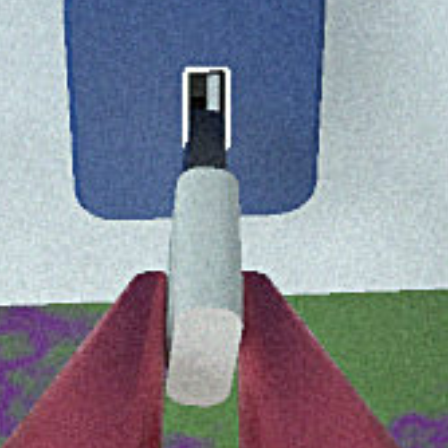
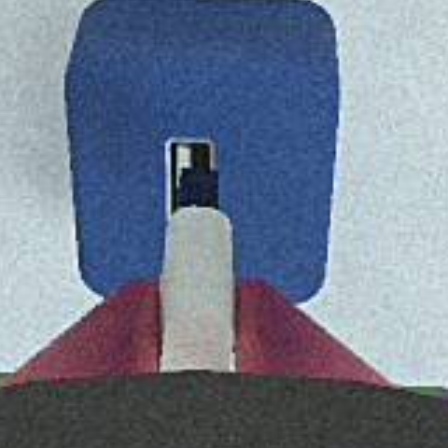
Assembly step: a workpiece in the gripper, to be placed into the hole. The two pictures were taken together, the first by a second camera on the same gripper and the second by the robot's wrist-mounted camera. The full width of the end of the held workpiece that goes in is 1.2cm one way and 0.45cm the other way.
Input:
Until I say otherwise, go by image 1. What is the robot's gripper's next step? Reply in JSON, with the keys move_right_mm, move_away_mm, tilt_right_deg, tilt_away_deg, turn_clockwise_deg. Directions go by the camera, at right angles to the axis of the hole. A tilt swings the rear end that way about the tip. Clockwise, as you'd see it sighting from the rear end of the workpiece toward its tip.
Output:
{"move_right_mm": 0.9, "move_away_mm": -0.6, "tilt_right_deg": 3, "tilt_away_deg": -5, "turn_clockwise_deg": -6}
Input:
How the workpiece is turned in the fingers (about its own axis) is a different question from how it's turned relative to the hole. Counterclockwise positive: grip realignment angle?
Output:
+6°
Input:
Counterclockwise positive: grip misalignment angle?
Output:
-6°
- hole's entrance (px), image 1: (206, 110)
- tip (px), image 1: (202, 144)
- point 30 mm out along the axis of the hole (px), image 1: (221, 271)
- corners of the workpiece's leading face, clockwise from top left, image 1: (190, 107), (226, 110), (215, 180), (180, 177)
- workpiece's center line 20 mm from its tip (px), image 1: (203, 267)
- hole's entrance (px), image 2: (190, 183)
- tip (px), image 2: (194, 210)
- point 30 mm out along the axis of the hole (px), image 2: (175, 345)
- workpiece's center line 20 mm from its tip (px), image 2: (194, 305)
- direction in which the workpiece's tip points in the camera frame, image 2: [0.00, -0.55, 0.84]
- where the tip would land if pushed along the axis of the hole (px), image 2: (196, 179)
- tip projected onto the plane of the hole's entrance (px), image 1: (200, 114)
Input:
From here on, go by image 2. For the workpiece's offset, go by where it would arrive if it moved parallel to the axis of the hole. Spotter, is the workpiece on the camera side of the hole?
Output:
Yes
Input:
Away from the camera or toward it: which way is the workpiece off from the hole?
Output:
toward
